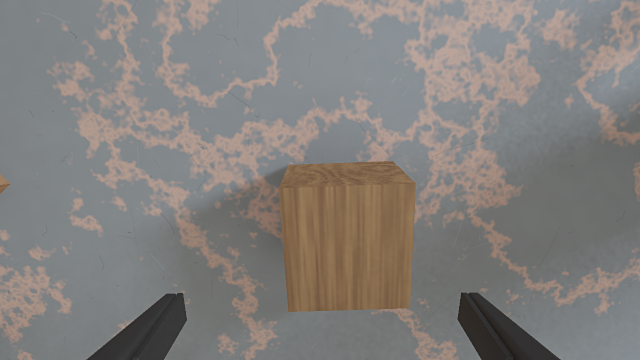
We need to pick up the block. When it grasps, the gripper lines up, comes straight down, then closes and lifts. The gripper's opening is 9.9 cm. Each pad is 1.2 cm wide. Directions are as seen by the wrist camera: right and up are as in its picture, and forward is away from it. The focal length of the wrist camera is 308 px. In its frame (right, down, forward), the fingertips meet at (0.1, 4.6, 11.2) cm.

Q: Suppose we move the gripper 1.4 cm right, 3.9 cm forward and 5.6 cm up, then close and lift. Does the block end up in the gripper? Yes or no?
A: No
